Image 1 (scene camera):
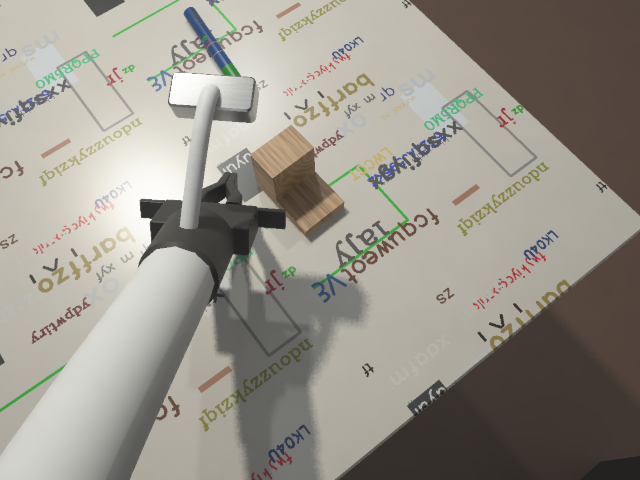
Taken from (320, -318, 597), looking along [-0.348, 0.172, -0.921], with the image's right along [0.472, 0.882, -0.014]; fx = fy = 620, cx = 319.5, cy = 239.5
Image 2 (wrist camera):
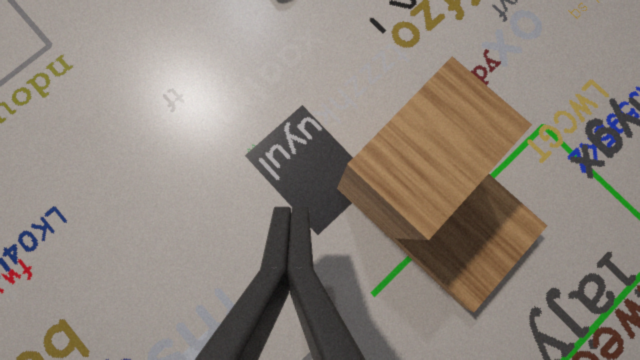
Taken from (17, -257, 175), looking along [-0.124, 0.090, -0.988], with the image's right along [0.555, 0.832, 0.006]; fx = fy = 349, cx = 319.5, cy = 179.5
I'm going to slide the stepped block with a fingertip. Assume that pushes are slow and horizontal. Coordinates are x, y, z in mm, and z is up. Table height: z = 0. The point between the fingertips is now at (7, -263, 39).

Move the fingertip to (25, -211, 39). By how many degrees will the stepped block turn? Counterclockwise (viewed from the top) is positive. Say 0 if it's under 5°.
0

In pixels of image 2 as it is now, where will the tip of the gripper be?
(426, 187)

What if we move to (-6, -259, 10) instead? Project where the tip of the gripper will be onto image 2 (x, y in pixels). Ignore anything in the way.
(286, 196)

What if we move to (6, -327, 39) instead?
(146, 314)

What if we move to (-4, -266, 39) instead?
(269, 202)

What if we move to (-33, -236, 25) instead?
(295, 115)

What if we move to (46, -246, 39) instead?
(385, 283)

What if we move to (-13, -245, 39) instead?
(301, 154)

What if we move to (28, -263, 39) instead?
(321, 267)
